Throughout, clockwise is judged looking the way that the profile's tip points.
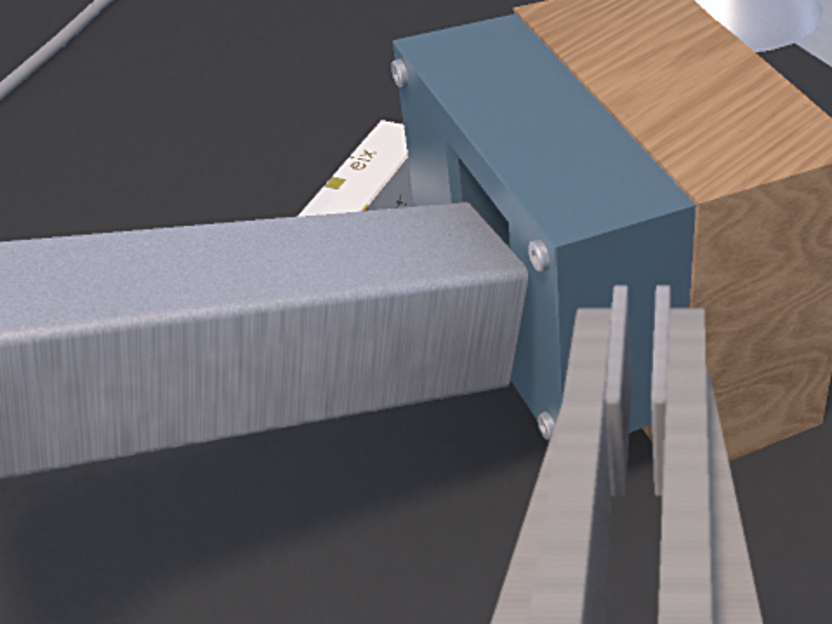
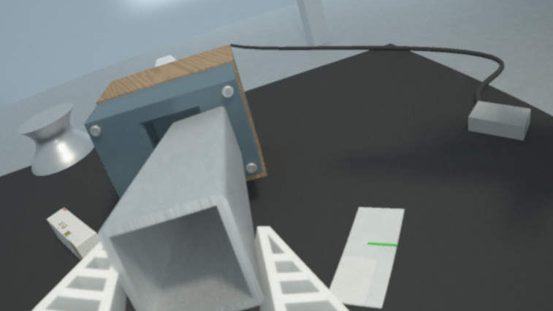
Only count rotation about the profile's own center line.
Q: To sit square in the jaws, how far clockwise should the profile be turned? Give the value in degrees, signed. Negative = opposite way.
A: 21
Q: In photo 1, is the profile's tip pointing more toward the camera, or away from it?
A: Away
